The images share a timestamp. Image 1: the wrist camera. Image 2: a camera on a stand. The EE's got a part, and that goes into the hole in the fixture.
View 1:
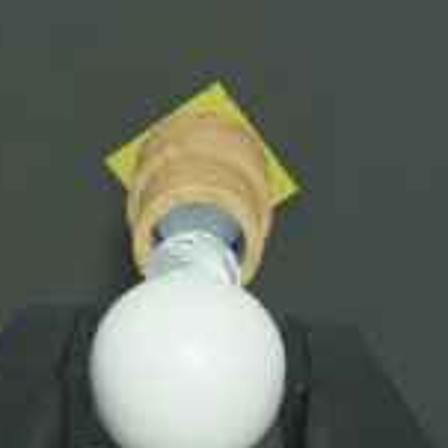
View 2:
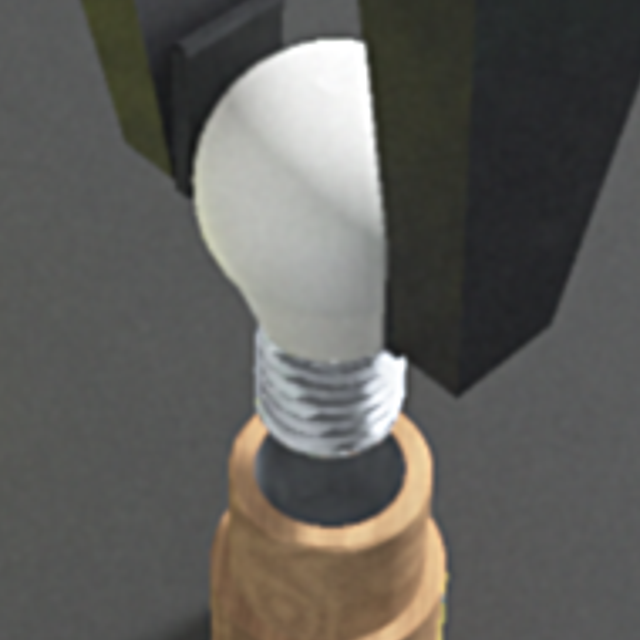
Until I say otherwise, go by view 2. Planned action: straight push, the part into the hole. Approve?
Yes. It's lined up and straight, so guide it straight in.
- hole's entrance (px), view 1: [197, 247]
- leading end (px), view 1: [193, 273]
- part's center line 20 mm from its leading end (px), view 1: [189, 336]
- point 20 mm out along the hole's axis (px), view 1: [194, 305]
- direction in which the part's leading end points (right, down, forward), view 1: [0.01, -0.44, 0.90]
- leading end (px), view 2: [328, 404]
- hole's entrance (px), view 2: [330, 466]
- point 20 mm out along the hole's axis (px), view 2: [334, 328]
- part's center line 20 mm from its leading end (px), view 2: [333, 258]
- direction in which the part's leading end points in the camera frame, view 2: [-0.02, 0.76, 0.65]
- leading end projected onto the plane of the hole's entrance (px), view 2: [326, 464]
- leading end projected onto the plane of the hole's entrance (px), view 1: [195, 248]
